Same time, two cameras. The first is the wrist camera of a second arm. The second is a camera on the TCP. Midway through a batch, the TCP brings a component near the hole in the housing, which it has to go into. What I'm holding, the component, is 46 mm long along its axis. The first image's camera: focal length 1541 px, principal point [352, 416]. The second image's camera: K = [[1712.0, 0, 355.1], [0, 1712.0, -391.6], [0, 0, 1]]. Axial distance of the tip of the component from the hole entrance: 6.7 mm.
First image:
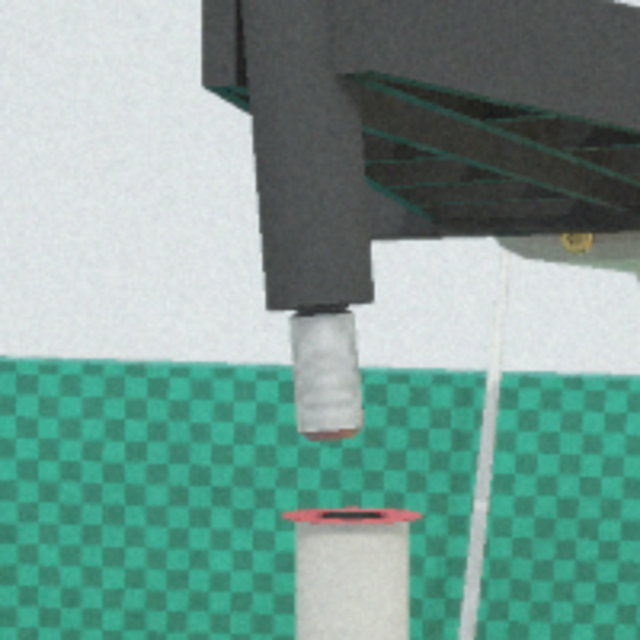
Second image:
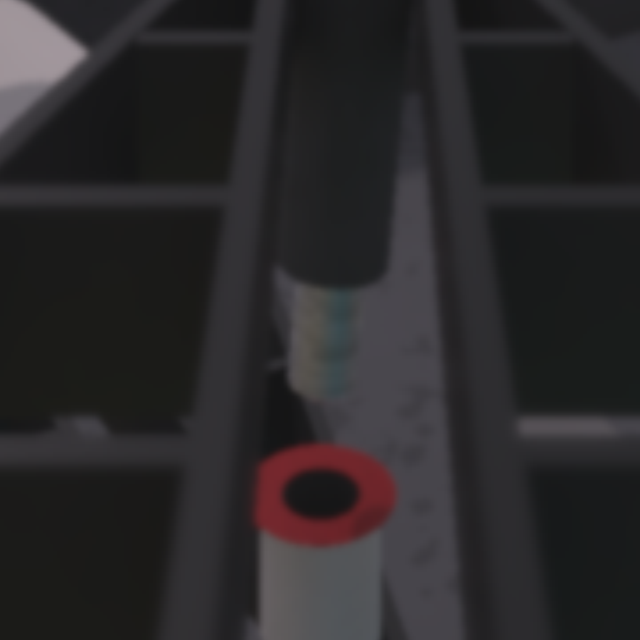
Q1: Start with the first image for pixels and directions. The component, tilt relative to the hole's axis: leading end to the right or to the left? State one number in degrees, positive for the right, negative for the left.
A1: 5

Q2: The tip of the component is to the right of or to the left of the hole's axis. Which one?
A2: left

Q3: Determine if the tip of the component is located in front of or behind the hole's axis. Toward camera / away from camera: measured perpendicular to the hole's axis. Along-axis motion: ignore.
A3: in front
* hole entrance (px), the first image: [352, 515]
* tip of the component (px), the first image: [331, 438]
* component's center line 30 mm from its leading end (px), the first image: [302, 76]
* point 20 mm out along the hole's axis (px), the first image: [352, 280]
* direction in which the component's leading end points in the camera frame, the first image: [0.08, 1.00, 0.03]
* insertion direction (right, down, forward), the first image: [0.00, 1.00, 0.04]
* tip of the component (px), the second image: [322, 388]
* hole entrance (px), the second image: [320, 494]
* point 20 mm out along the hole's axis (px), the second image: [320, 258]
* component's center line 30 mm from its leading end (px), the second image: [351, 31]
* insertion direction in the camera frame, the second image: [0.00, 0.99, 0.16]
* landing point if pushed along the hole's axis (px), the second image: [322, 465]
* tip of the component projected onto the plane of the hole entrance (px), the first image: [331, 519]

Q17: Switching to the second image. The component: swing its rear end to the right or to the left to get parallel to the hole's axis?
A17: left

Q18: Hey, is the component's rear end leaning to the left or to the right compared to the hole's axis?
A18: right
